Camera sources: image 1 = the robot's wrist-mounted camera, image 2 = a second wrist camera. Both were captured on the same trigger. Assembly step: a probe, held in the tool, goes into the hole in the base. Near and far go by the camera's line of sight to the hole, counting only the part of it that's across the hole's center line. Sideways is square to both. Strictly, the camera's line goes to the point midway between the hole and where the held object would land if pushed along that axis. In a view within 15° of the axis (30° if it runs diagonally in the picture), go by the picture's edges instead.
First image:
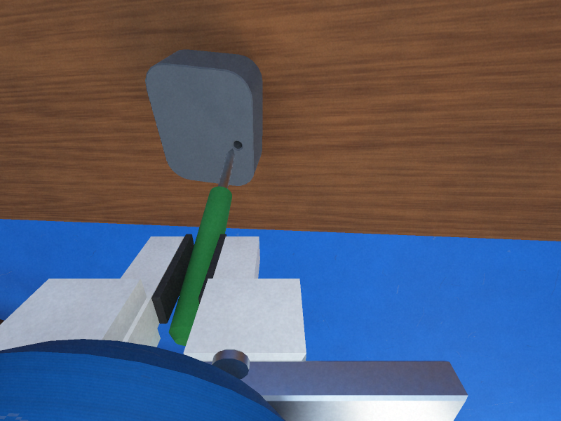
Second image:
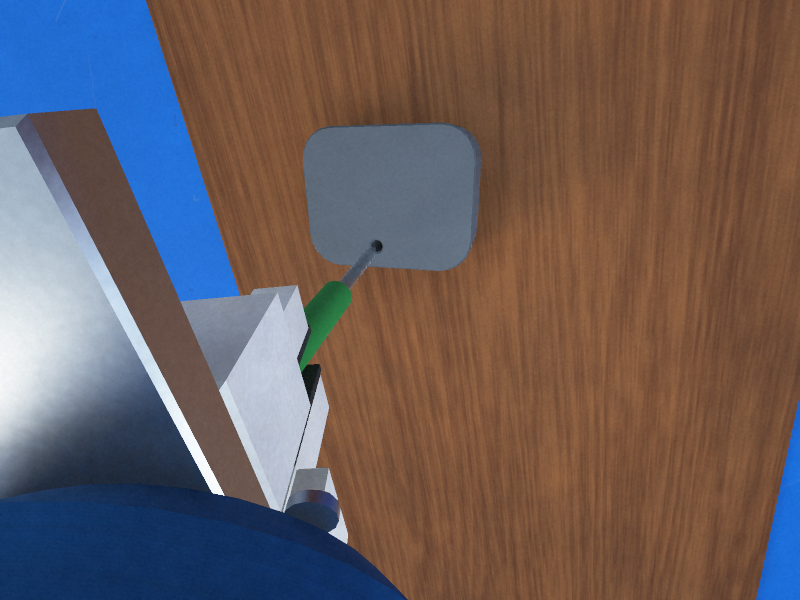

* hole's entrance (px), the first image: [237, 145]
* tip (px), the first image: [232, 148]
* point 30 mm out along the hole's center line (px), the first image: [219, 181]
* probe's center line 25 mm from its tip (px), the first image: [224, 179]
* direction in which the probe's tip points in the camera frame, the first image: [0.00, -0.69, 0.72]
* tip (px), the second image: [374, 247]
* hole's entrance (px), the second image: [376, 246]
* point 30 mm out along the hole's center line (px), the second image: [345, 269]
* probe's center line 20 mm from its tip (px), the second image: [355, 271]
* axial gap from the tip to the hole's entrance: 0.57 cm
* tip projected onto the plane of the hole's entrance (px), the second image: [379, 244]
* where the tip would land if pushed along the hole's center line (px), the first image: [235, 142]
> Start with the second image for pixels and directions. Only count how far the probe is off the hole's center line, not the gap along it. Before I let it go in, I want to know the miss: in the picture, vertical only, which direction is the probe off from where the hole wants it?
Up
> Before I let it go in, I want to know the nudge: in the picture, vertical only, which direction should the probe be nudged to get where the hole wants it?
Down
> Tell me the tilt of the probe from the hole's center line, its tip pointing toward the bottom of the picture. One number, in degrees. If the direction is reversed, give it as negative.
-8
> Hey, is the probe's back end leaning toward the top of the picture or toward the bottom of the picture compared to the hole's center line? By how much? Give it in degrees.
8° down
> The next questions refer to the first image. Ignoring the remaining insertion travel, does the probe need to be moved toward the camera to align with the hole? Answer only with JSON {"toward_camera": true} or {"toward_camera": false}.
{"toward_camera": false}
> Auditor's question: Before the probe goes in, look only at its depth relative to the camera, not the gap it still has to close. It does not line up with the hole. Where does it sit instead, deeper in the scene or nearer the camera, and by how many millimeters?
Nearer the camera, 0.8 mm
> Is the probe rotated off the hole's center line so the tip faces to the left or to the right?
left
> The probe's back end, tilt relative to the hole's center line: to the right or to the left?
right
